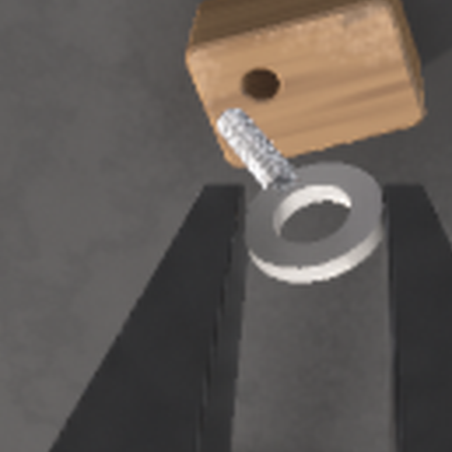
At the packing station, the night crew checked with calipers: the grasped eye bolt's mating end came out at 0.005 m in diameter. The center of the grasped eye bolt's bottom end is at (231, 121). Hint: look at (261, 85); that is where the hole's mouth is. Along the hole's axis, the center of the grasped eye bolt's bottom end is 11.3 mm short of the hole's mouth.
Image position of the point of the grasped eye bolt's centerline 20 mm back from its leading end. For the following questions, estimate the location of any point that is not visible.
(288, 190)
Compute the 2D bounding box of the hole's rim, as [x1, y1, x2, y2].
[242, 69, 279, 101]
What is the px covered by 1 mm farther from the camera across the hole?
5.3
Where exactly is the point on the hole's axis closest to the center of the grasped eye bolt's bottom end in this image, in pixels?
(256, 122)
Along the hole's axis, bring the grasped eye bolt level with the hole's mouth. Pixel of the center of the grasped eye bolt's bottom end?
(238, 83)
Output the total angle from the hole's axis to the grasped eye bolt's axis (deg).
28
